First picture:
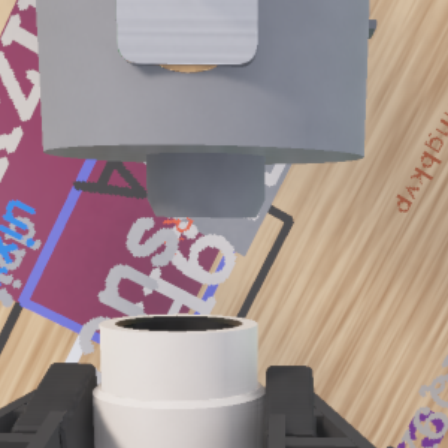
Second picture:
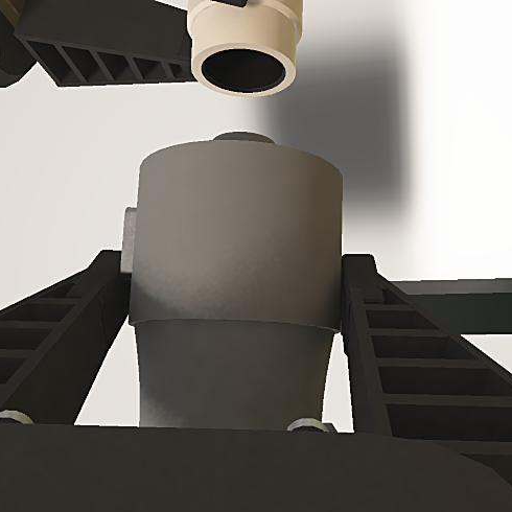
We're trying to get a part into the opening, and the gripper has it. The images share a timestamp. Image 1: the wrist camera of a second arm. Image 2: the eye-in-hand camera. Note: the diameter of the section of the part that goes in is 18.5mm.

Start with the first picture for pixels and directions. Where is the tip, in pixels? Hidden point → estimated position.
(206, 216)
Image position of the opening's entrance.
(179, 323)
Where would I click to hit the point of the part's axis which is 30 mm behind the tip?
(205, 10)
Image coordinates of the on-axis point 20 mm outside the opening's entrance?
(177, 195)
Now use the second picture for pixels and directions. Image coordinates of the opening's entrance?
(243, 72)
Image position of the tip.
(243, 144)
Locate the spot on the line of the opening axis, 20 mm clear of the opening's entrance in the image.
(241, 150)
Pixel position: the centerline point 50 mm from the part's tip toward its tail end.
(234, 347)
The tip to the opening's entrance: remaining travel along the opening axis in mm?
16.8 mm
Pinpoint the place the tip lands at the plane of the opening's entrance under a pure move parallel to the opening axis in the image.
(245, 81)
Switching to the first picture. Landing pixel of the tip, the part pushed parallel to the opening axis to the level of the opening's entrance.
(207, 323)
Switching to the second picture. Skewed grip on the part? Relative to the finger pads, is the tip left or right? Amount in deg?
0 deg
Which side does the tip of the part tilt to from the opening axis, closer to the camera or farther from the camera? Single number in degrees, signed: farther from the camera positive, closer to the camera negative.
0
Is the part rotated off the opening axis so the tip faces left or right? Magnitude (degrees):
right, 1 deg
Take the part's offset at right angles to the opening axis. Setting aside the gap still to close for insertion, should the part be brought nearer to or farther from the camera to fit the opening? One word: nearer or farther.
nearer
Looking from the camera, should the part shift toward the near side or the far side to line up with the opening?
Near side
